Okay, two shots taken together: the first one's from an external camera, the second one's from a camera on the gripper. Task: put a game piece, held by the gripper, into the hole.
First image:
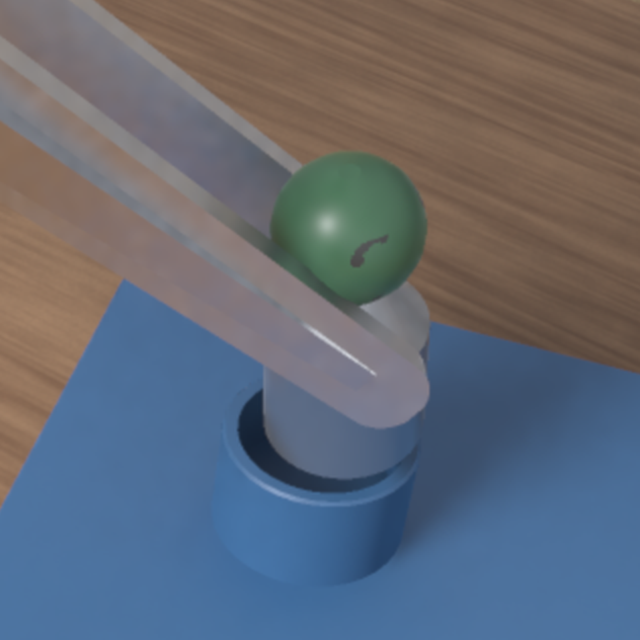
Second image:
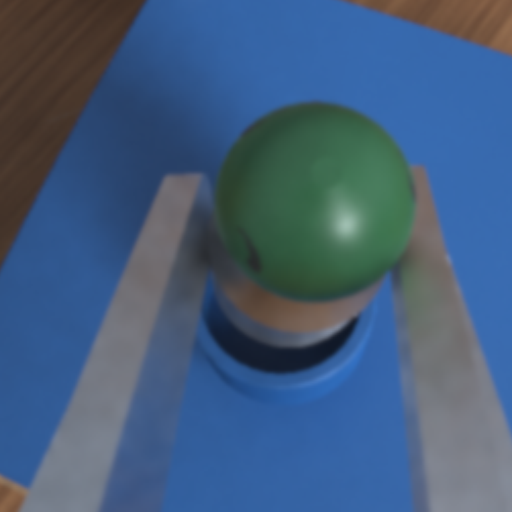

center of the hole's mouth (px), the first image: (321, 433)
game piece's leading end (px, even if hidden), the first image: (343, 420)
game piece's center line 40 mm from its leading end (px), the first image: (349, 182)
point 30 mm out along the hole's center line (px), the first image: (354, 246)
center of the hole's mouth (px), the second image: (281, 293)
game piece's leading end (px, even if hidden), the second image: (288, 270)
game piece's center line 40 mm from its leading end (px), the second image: (324, 178)
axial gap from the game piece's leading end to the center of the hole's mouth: 3.2 mm
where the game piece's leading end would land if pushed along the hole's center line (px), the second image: (289, 277)
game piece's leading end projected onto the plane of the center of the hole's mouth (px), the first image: (339, 439)
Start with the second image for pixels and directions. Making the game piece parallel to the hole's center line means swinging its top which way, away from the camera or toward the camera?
away
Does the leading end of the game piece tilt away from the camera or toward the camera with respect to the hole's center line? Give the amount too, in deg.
away, 8°
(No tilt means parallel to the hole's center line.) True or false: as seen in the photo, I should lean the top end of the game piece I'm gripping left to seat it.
True
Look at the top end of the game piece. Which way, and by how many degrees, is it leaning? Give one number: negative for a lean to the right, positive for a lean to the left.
-4°
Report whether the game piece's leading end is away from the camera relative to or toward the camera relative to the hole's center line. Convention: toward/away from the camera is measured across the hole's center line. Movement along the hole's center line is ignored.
away
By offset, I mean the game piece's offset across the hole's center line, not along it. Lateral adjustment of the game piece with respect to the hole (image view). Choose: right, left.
Left
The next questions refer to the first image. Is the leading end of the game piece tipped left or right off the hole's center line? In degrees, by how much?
right, 6°
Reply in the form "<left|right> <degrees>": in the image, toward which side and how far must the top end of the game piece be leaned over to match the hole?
right 6
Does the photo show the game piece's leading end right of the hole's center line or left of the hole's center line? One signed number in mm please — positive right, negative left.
2.3
